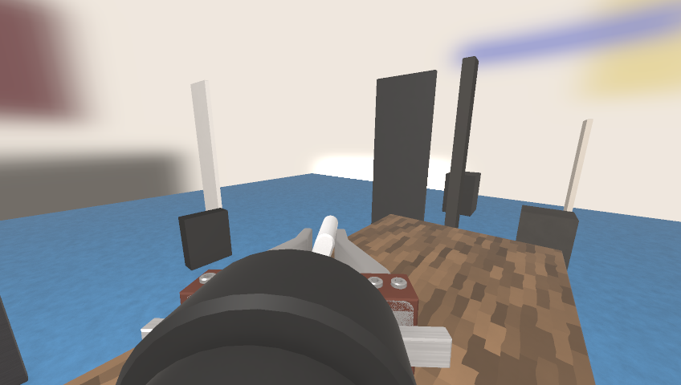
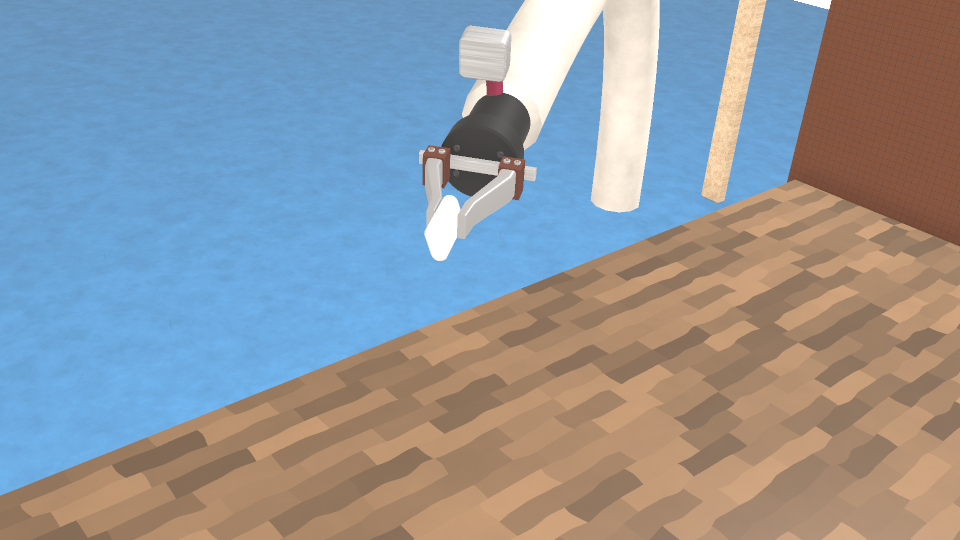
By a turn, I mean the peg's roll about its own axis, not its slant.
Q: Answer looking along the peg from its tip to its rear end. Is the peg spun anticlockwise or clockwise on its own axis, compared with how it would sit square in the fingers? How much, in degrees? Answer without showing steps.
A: Anticlockwise, 18 deg
